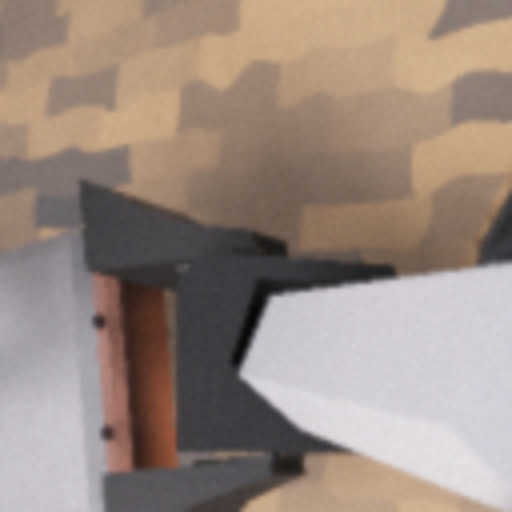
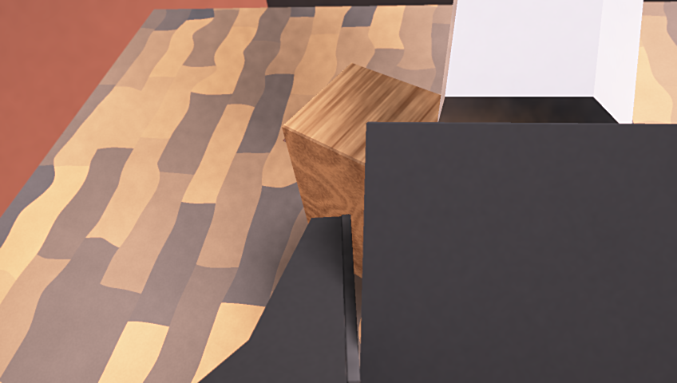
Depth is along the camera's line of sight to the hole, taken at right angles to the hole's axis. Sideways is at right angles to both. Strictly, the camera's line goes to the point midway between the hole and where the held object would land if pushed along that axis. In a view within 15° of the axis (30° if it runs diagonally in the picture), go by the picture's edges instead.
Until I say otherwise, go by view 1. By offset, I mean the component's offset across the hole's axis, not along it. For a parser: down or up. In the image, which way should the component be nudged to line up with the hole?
up
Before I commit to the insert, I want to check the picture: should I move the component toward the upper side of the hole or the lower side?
Move it toward the upper side in the picture.
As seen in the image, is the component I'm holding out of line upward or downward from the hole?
downward
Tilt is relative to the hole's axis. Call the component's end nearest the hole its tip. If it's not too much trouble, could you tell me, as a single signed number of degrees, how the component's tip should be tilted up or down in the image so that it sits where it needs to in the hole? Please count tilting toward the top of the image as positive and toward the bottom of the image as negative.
-6.3°
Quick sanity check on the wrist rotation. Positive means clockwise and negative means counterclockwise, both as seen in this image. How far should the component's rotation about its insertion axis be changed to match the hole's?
-2.8°
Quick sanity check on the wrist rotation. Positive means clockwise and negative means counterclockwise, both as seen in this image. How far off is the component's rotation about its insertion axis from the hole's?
2.8°
